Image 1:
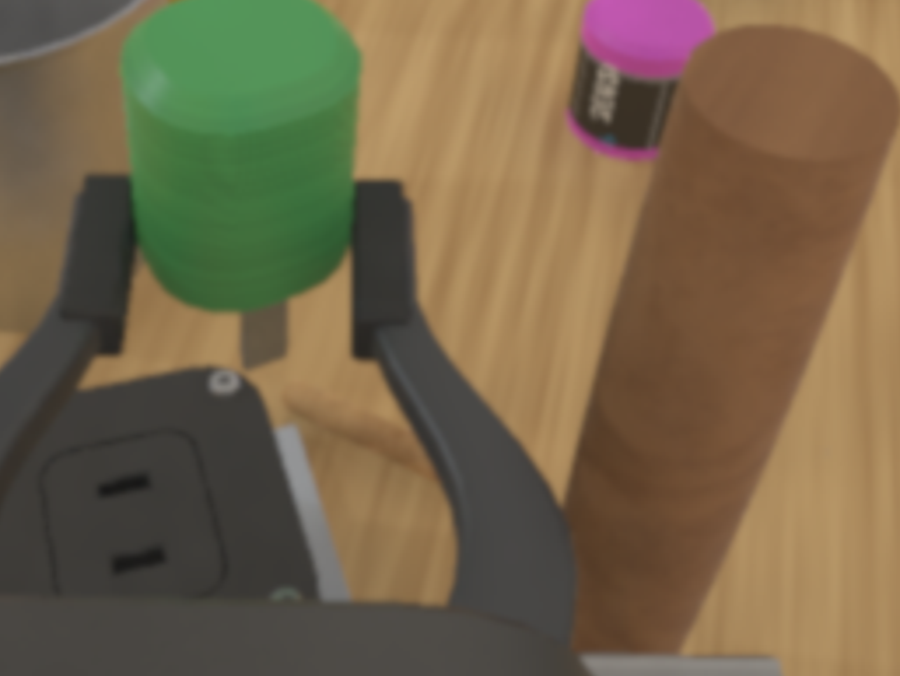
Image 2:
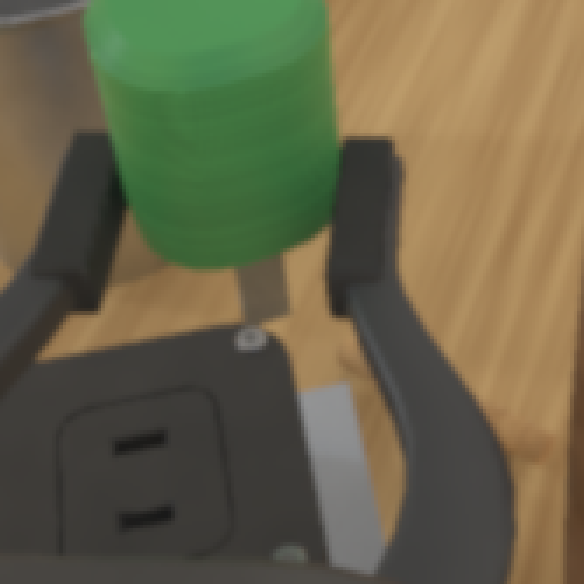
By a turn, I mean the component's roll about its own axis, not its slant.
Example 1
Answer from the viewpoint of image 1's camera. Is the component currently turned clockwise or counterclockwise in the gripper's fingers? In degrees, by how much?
Counterclockwise, 26°
